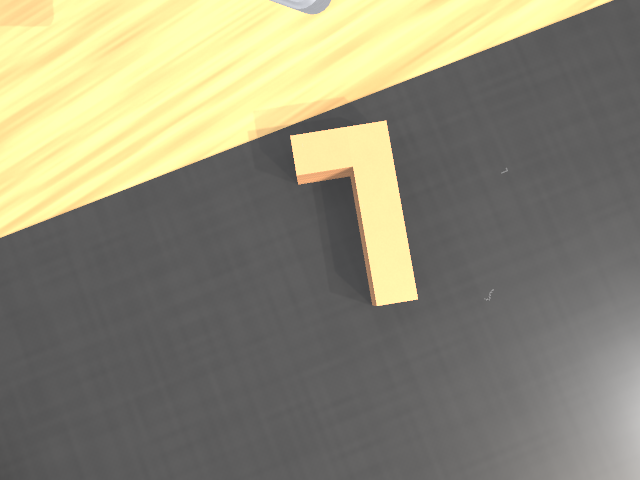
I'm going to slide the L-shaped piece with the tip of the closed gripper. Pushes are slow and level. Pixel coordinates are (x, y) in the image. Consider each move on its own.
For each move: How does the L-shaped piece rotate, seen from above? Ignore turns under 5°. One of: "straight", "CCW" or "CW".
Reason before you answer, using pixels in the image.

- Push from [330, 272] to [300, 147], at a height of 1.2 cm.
Center of mass: [365, 201]
Looking along the push, its line passes 2.3 cm left of the center of mass.
Pushing on the left turns it clockwise.
Answer: CW

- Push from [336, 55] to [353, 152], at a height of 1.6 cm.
Center of mass: [365, 201]
Looking along the push, its line passes 0.2 cm right of the center of mass.
That leaves almost no lever to turn it.
Answer: straight
